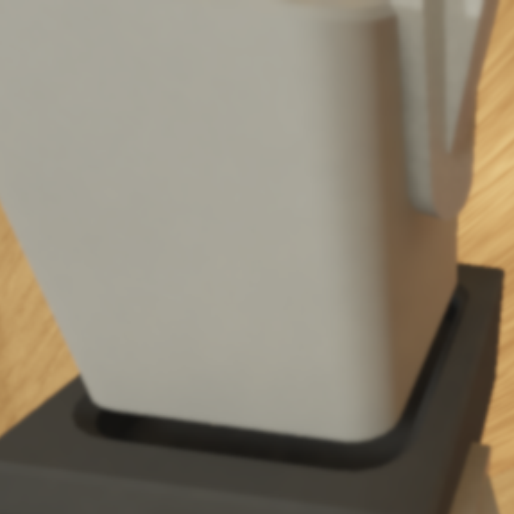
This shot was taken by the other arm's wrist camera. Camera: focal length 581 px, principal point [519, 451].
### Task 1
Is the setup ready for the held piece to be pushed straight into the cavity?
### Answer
Yes. It's lined up and straight, so guide it straight in.
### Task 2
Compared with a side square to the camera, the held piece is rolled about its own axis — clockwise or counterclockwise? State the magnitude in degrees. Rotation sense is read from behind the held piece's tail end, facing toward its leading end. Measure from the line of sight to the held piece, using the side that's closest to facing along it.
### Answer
clockwise, 25 degrees
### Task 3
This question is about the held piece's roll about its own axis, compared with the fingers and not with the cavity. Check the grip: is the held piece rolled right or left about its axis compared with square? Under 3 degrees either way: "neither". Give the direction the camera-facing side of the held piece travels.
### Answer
right
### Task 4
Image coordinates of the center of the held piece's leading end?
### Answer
[309, 326]
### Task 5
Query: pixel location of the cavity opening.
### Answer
[309, 338]
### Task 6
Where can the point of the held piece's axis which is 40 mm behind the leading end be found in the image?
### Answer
[264, 43]
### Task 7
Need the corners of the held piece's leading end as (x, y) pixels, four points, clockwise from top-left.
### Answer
[81, 405], [261, 249], [457, 275], [383, 446]
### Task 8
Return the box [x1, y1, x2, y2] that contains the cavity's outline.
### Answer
[66, 256, 465, 467]
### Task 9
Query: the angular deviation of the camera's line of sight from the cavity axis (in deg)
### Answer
61 degrees
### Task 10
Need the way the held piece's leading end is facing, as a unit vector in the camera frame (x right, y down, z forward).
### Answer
[-0.09, 0.76, 0.65]
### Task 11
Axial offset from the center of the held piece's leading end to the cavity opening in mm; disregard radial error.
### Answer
2 mm
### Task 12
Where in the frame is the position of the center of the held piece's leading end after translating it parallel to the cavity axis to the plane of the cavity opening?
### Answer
[310, 337]
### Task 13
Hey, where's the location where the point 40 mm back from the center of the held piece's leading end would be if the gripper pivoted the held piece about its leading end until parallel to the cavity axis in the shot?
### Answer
[265, 43]
